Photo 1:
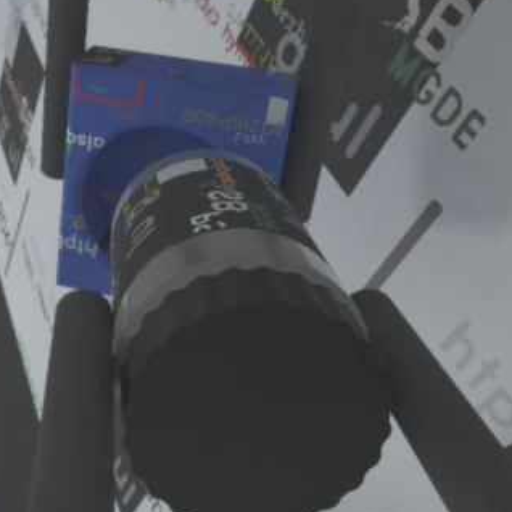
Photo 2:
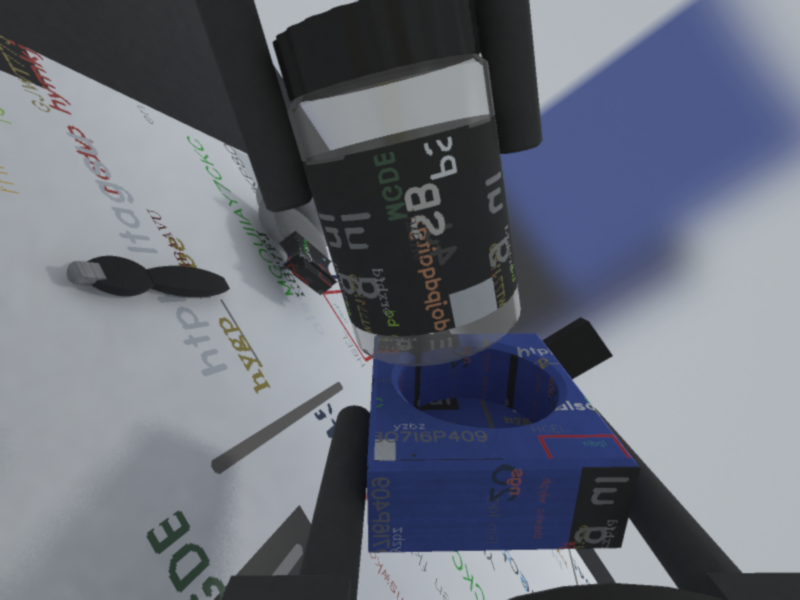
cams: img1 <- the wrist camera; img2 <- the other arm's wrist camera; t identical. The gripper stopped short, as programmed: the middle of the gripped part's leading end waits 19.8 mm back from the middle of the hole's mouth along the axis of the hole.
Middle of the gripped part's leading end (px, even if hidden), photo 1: (200, 231)

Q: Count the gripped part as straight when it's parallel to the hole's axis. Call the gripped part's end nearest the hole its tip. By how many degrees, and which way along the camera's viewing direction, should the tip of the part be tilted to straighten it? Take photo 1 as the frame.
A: 5° toward the camera

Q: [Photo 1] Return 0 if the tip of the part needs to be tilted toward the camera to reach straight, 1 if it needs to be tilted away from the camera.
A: 0
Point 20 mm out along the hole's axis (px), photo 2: (481, 317)
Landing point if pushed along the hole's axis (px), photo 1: (207, 203)
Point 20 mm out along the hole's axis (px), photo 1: (147, 236)

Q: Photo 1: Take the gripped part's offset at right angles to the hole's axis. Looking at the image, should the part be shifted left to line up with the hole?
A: Yes

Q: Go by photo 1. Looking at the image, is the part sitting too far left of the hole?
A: No
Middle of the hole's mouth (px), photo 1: (160, 208)

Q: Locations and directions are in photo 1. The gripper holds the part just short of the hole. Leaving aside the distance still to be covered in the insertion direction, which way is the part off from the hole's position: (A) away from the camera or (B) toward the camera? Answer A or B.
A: B

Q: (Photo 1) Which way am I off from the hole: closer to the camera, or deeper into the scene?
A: Closer to the camera.
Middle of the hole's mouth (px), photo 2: (476, 375)
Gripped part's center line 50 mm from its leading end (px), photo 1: (230, 331)
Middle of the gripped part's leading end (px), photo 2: (437, 324)
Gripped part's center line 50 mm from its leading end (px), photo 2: (399, 149)
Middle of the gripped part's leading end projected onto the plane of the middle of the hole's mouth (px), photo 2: (434, 382)

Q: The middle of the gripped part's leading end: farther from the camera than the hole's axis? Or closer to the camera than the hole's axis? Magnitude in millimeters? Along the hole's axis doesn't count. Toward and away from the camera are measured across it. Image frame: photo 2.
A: Closer, 6.6 mm

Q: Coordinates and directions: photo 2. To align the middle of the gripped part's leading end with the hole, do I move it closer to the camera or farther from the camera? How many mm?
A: Farther, 6.6 mm
